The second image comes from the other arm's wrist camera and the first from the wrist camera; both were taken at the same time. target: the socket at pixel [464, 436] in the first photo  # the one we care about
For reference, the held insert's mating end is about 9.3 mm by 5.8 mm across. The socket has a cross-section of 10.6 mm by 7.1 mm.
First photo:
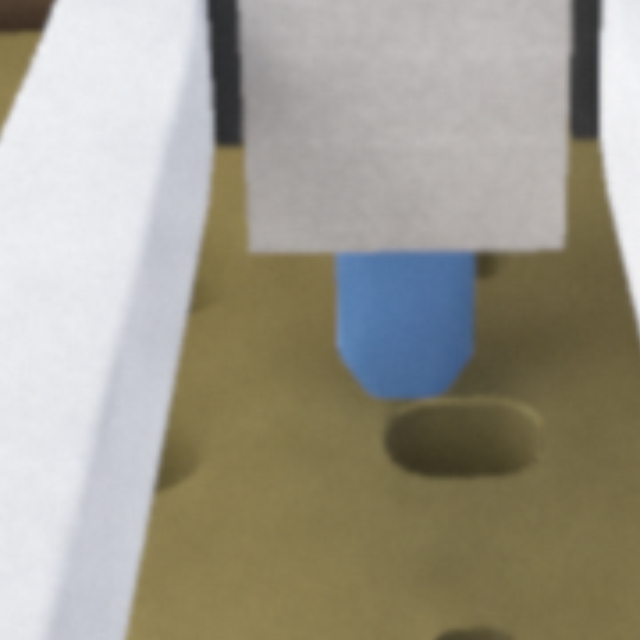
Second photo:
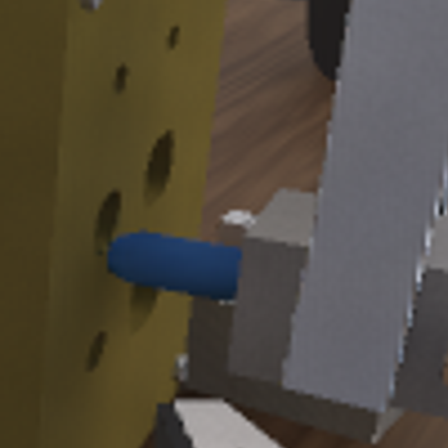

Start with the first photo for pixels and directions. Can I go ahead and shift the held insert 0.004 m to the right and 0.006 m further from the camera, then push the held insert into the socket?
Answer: Not yet. That move goes the wrong way. Move the held insert 0.004 m to the right and 0.006 m nearer to the camera. Then slide it straight in.
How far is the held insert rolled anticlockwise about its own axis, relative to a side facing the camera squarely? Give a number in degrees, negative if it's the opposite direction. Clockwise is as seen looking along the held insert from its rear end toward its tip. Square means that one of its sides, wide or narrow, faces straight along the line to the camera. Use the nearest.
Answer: 0
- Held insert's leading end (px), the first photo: [406, 378]
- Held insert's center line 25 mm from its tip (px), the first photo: [404, 82]
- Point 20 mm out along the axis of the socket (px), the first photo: [462, 200]
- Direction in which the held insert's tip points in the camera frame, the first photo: [0.01, 0.88, 0.48]
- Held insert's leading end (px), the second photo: [114, 253]
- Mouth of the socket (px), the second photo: [107, 221]
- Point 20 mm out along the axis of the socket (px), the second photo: [261, 248]
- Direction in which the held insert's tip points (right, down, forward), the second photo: [-0.91, -0.21, 0.35]
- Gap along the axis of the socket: 0.000 m
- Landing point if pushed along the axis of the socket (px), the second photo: [112, 252]
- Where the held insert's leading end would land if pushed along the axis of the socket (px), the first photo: [406, 380]
